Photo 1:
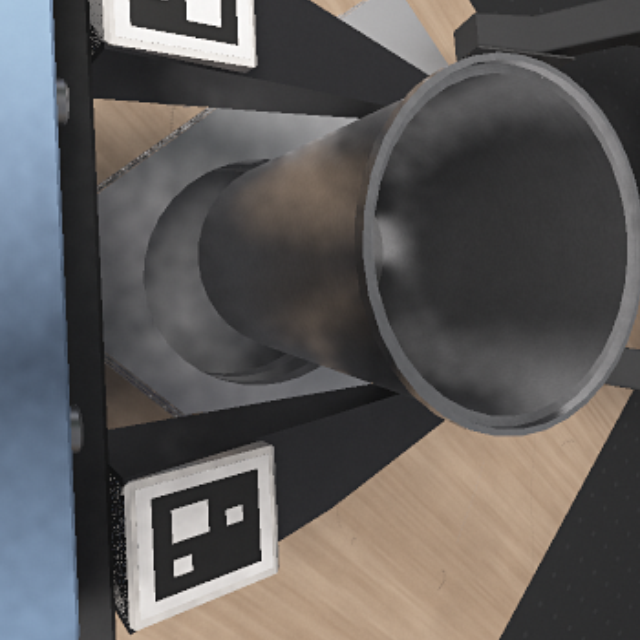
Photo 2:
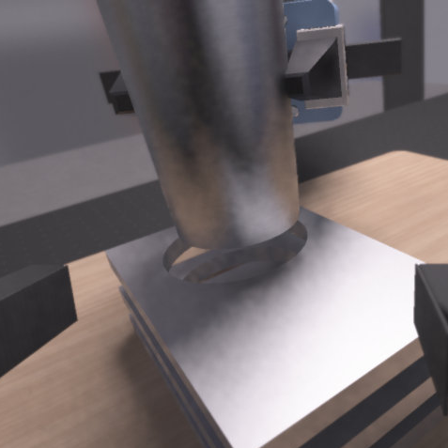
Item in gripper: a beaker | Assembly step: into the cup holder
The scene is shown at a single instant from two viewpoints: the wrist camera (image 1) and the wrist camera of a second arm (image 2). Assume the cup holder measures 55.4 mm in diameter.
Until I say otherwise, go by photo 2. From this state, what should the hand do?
It's lined up and straight, so push it straight in.
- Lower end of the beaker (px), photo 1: [301, 254]
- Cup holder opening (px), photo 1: [273, 271]
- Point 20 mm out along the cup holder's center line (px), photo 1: [310, 271]
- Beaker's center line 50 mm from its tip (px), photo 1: [421, 248]
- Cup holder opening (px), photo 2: [236, 242]
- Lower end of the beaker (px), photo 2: [239, 219]
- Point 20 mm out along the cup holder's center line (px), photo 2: [226, 194]
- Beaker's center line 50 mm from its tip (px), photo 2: [210, 77]
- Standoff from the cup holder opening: 10.8 mm
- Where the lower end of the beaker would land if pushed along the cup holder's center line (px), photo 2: [245, 245]
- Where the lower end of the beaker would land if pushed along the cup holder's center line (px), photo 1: [282, 254]

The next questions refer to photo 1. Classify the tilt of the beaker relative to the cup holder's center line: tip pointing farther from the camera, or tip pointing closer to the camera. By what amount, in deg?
0°

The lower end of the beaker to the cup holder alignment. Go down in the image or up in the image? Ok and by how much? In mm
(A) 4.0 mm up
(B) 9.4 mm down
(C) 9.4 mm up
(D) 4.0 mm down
D

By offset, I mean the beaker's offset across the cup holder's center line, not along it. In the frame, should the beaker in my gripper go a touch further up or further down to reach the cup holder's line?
down
